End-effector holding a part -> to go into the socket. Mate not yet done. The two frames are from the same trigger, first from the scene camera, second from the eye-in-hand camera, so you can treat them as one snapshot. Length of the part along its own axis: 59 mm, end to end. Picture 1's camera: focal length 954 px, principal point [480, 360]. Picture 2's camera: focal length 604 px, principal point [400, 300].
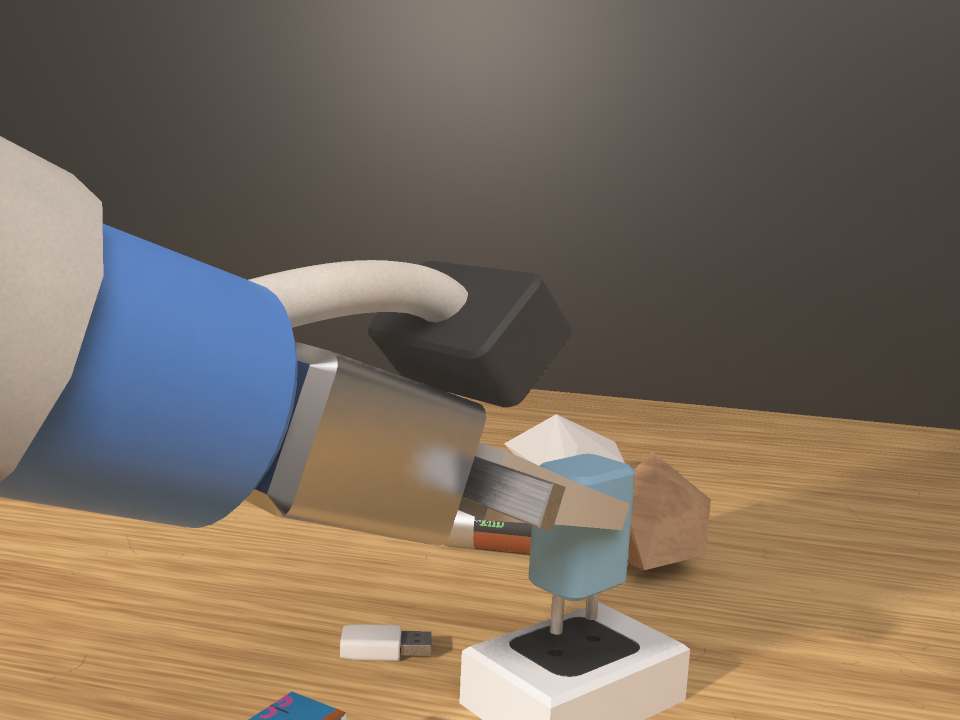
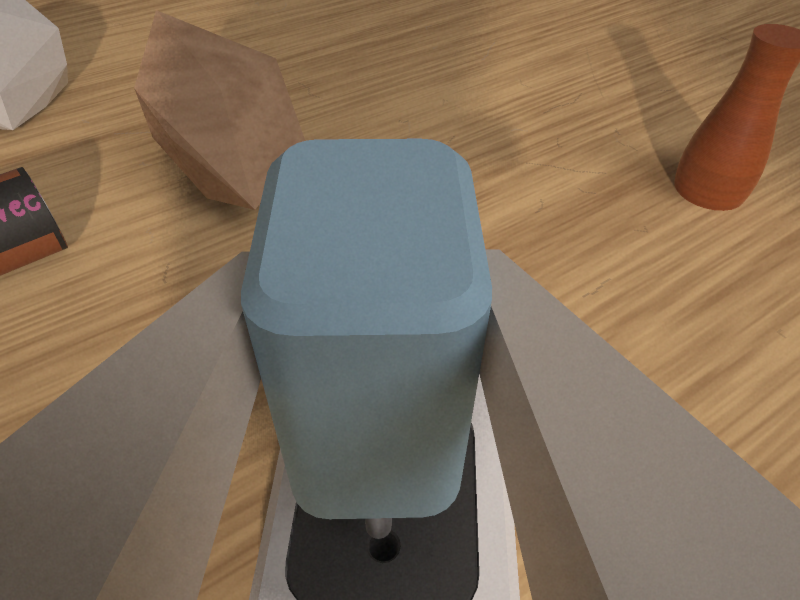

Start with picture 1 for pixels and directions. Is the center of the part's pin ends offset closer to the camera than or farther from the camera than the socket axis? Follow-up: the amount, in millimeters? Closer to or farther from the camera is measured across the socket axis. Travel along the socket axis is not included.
farther, 1.4 mm
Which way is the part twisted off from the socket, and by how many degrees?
Counterclockwise, 4°
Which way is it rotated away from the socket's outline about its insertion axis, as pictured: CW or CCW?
CCW
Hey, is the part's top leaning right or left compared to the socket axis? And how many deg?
0°
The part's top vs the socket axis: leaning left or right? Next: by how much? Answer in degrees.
0°
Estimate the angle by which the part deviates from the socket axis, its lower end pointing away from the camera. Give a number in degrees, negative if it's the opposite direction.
-1
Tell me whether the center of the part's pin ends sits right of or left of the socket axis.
left
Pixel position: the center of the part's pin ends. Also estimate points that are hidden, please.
[573, 625]
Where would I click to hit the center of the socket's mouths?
[574, 644]
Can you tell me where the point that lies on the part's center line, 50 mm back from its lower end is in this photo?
[584, 490]
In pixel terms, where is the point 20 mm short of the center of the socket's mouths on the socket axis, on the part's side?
[578, 592]
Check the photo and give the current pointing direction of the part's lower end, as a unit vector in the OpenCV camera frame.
[-0.06, 0.98, 0.16]
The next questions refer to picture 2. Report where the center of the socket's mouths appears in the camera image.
[387, 493]
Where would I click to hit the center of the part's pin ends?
[378, 474]
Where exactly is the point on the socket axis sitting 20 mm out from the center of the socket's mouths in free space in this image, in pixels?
[386, 439]
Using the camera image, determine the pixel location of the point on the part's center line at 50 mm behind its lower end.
[370, 272]
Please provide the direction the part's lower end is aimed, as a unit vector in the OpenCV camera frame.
[-0.01, 0.69, 0.73]
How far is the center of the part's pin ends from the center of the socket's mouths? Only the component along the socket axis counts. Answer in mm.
6.5 mm
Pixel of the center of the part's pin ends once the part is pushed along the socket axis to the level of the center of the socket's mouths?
[379, 490]
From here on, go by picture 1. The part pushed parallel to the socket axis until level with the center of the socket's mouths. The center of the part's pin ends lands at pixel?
[572, 642]
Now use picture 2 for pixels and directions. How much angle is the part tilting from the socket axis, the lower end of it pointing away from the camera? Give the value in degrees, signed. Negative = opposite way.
-1
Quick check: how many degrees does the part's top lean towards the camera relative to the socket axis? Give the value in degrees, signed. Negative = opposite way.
-1
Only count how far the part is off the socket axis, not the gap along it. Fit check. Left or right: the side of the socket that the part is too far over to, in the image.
Left
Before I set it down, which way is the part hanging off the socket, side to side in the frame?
Left
